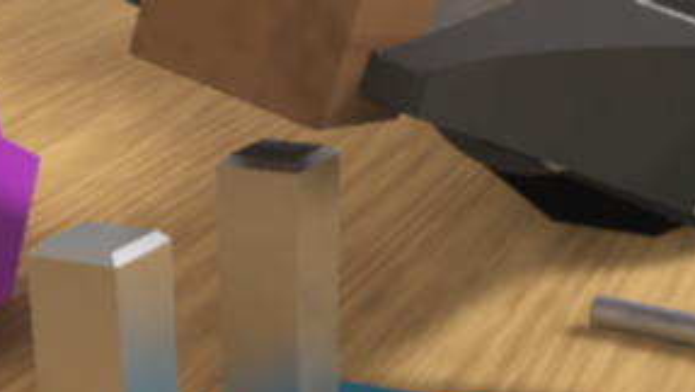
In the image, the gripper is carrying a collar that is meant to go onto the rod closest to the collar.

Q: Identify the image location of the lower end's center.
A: x=266, y=87
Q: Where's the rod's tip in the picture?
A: x=277, y=149
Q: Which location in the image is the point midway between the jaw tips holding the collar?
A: x=265, y=33
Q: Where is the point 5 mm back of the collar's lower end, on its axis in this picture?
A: x=281, y=39
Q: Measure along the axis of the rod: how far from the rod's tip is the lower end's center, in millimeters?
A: 7 mm
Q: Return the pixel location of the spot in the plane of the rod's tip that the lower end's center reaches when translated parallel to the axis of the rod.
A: x=267, y=159
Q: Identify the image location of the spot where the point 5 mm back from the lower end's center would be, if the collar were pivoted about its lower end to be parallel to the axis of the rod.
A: x=266, y=38
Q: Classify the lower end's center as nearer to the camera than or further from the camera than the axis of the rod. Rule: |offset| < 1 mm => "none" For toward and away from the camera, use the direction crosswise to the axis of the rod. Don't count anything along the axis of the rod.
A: Nearer
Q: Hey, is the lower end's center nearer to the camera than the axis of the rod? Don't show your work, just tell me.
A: Yes
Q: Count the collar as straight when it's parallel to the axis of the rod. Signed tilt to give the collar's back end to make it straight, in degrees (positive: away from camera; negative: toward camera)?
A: -1.7°
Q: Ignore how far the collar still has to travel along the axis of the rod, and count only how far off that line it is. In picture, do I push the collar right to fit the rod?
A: Yes
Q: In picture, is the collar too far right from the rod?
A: No
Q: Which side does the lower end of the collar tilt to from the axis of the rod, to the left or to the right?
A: Left
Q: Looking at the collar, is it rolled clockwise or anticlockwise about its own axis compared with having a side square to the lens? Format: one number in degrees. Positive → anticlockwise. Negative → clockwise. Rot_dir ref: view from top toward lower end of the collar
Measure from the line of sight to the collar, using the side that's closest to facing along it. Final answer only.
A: -23.2
